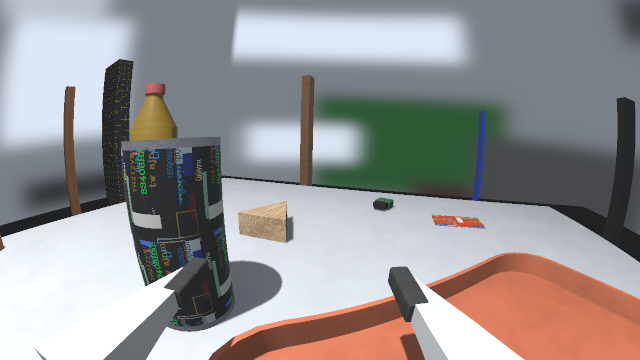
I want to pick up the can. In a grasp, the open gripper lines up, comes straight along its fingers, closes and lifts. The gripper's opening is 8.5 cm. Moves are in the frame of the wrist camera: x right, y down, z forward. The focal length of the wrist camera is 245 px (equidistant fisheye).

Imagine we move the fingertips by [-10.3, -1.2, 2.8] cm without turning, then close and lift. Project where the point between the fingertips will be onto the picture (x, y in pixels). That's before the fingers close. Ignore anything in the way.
[149, 226]

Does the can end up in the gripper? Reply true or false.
false

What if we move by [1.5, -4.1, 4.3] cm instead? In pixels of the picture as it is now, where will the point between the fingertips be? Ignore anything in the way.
[326, 182]

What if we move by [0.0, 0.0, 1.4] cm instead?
[298, 264]

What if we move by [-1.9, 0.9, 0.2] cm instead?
[256, 287]

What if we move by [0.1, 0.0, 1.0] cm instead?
[300, 267]

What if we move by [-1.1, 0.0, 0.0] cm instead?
[272, 274]

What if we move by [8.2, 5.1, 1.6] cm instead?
[435, 330]

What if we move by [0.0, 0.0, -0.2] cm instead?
[295, 276]

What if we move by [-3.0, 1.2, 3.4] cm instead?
[252, 269]
